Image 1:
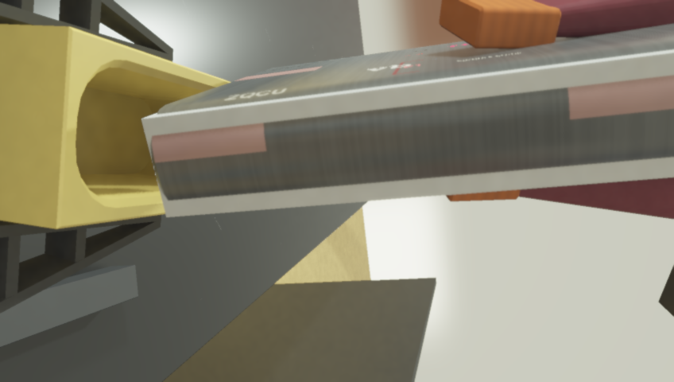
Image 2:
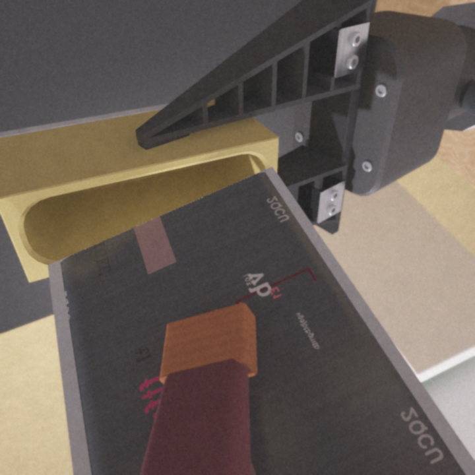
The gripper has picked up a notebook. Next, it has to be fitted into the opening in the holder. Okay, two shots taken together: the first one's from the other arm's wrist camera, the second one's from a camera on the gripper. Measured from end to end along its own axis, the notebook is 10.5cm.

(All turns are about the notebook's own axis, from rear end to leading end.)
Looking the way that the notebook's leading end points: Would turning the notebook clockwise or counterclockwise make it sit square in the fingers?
Counterclockwise
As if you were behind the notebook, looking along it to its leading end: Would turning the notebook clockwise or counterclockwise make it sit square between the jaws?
Counterclockwise
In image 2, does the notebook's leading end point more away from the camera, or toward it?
Away
